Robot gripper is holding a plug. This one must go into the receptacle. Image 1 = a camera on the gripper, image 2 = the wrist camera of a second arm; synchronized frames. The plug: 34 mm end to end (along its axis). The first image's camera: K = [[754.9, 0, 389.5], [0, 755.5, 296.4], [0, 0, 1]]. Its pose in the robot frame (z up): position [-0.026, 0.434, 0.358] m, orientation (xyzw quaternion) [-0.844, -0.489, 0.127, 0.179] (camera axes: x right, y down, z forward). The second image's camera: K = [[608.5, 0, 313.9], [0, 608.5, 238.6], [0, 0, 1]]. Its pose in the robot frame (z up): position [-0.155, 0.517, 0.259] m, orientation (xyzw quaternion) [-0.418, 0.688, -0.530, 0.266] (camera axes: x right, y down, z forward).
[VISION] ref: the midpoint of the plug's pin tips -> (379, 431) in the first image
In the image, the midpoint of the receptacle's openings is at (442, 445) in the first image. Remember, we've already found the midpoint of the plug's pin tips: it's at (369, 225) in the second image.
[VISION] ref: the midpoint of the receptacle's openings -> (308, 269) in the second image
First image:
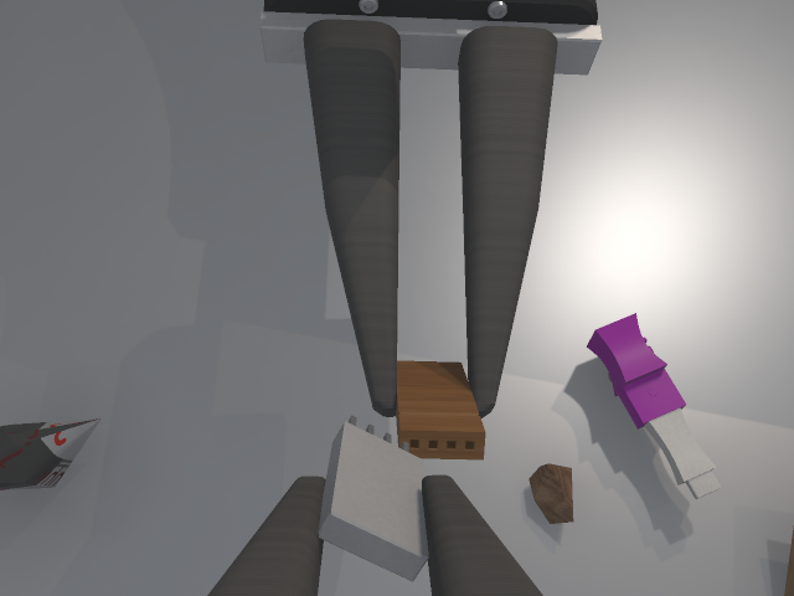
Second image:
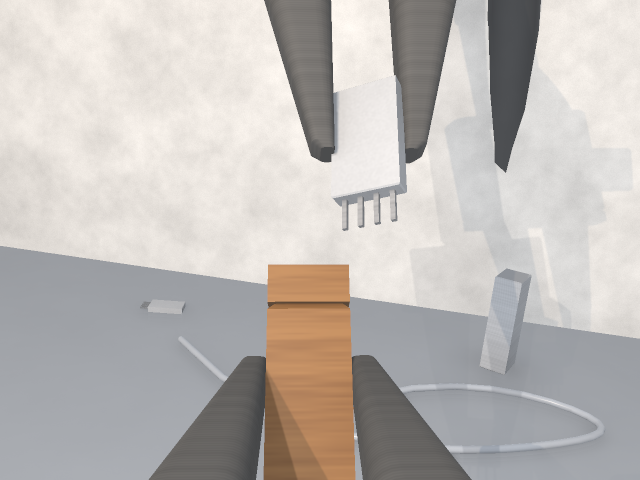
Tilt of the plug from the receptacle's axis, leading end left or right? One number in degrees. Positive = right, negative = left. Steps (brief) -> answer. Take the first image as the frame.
Leading end at (379, 431)
30 mm back along its center line: (373, 530)
If it were straight, that would be at (380, 521)
The difference has a component of 8.3 px left
At about 7.14 px/mm, that's 8.3 / 7.14 = 1.2 mm
Its tail end leans asin(1.2 / 30) = 2° that way, so its leading end points right
Answer: 2
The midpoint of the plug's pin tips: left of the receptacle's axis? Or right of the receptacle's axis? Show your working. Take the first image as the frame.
Leading end at (379, 431), receptacle at (442, 445)
Gap along the axis ≈ 7.3 mm
Pushed straight in, it lands at (378, 415)
Its miss has a component of 59.7 px left
Scale that way ≈ 5.3 px/mm
Offset = 59.7 / 5.3 = 11.3 mm
Answer: left
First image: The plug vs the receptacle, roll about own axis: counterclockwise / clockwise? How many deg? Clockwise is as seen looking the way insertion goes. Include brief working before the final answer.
Across its leading end, its midline runs from (350, 417) to (407, 445)
Matched to the receptacle, that would run from (346, 430) to (411, 432)
So it's rolled about 26° clockwise
Answer: clockwise, 26°
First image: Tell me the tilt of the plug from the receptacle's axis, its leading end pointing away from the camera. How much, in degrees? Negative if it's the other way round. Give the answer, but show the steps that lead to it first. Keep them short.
Leading end at (379, 431)
30 mm back along its center line: (373, 530)
If it were straight, that would be at (380, 521)
The difference has a component of 9.2 px away from the camera
At about 6.41 px/mm, that's 9.2 / 6.41 = 1.4 mm
Its tail end leans asin(1.4 / 30) = 3° that way, so its leading end points toward the camera
Answer: -3
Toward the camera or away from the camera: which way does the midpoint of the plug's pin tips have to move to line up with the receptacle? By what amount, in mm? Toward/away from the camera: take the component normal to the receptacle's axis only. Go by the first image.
away, 7.5 mm
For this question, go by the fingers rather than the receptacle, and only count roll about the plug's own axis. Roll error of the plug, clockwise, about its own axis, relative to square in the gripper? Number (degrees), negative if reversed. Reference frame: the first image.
28
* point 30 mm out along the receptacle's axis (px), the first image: (459, 531)
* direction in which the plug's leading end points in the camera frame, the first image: [0.01, -0.29, 0.96]
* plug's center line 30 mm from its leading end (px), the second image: (367, 103)
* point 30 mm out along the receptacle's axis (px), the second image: (307, 142)
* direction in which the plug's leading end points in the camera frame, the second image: [-0.02, 0.91, -0.42]
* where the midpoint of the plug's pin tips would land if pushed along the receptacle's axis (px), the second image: (370, 259)
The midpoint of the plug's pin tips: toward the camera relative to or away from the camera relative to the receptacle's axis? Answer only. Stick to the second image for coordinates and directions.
toward
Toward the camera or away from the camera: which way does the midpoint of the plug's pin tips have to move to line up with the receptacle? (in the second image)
away
